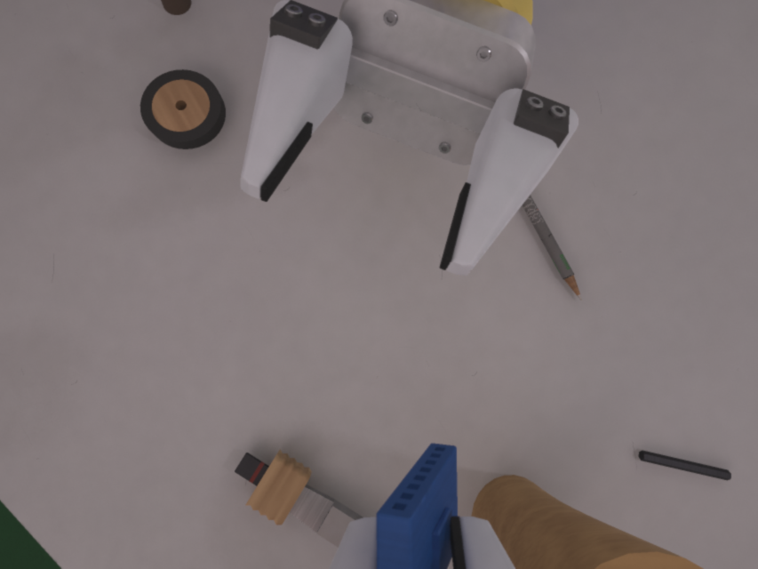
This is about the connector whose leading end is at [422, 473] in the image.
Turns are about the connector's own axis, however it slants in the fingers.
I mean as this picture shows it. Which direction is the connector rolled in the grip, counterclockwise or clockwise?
clockwise
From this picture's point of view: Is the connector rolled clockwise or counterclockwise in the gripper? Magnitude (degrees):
19.9° clockwise
